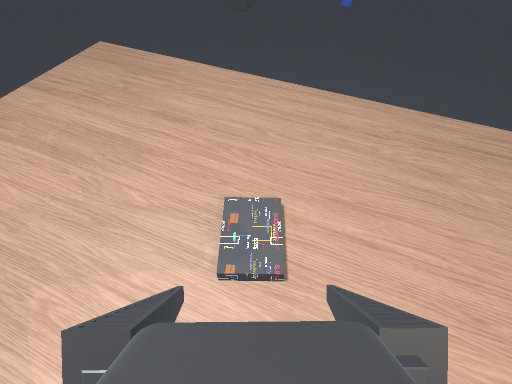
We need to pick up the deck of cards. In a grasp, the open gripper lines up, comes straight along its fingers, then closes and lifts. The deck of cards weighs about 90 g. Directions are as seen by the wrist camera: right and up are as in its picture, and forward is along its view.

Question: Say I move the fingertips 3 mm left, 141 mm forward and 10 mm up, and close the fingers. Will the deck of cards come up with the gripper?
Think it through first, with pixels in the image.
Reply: Open fingertips: [215, 236] and [290, 235]
Their height above the table: 13 mm
Way in: clear.
The fingers overlap it by 11 mm from their tips.
Width at the pads: 65 mm
Once gripped, the pads press on it head-on.
Weight: about 90 g
Center of mass: [251, 236]
The pads can hold that.
Answer: Yes

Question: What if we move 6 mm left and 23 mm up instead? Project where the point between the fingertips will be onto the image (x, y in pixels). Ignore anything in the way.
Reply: [244, 253]

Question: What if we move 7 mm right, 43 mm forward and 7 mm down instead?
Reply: [264, 281]

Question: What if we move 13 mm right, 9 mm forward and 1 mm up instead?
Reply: [276, 286]

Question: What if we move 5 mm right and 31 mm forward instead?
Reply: [262, 276]

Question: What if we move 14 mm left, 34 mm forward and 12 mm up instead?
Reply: [234, 257]

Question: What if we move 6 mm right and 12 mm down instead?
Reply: [265, 313]

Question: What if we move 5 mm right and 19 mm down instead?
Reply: [263, 325]

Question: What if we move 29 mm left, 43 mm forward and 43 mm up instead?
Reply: [214, 212]
